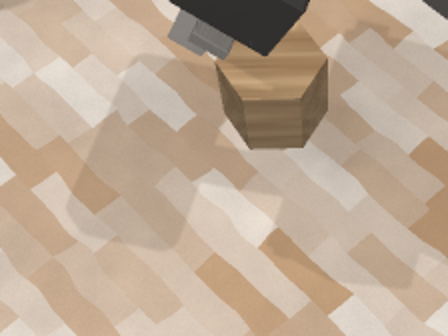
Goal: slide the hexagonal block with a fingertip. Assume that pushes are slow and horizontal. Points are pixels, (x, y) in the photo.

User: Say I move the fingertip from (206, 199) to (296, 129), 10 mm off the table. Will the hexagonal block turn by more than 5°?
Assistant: Yes.
